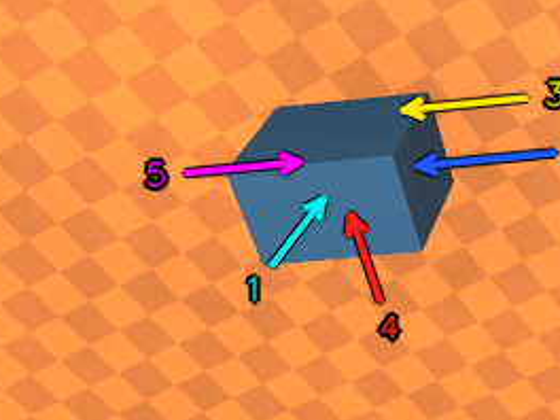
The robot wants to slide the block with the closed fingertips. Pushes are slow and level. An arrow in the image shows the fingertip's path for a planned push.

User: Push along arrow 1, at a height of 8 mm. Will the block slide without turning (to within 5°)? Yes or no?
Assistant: No
